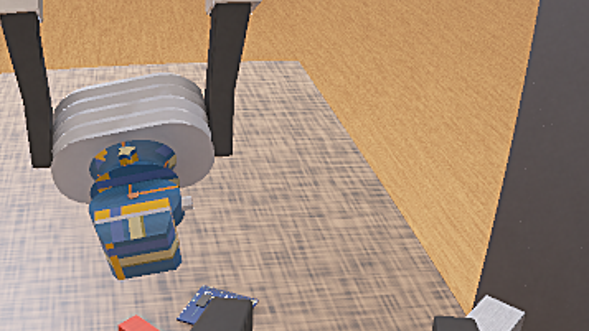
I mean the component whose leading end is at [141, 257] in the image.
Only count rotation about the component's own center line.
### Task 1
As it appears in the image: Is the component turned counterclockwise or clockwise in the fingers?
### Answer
Counterclockwise
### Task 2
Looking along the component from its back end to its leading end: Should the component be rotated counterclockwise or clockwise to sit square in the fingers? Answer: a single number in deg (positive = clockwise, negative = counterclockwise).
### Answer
-10.2
